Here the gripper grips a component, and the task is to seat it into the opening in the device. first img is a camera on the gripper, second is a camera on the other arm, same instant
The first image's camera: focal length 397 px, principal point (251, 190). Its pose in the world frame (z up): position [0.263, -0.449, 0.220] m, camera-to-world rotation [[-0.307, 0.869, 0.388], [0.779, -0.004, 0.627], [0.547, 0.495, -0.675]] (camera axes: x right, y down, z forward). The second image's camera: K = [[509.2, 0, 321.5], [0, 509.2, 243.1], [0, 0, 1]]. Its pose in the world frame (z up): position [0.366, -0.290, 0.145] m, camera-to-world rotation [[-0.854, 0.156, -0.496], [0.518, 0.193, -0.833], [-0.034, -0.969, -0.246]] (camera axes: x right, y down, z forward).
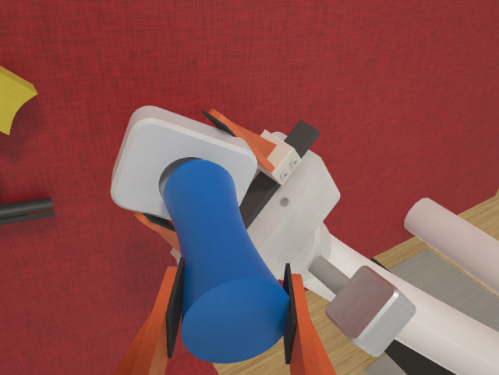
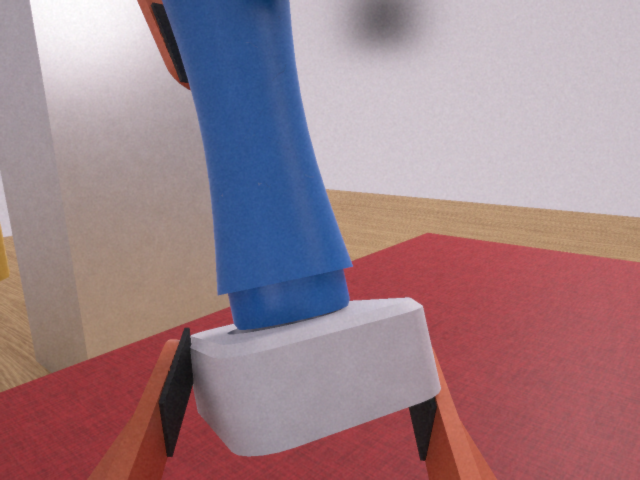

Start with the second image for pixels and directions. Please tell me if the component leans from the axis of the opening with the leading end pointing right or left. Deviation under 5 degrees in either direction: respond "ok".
ok
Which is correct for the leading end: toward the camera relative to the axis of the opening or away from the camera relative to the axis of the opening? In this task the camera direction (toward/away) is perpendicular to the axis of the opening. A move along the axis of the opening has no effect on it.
toward
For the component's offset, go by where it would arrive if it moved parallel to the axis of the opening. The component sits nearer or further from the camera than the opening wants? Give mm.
Nearer, 2 mm.
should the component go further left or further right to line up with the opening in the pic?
further left
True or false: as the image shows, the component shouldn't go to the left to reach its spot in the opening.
False
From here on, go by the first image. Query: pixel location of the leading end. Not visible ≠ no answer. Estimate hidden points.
(197, 185)
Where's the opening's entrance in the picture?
(189, 184)
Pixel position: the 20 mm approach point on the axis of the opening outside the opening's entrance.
(196, 212)
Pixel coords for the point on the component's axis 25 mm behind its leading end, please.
(208, 221)
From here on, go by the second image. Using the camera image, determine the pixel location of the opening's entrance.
(285, 320)
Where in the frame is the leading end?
(293, 316)
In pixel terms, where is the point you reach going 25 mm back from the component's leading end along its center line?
(266, 188)
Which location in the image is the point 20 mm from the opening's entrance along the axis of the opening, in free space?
(264, 219)
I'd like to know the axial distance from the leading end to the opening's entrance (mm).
1
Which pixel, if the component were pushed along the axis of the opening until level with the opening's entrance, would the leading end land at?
(294, 319)
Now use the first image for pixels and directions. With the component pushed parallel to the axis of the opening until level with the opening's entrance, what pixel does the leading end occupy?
(197, 184)
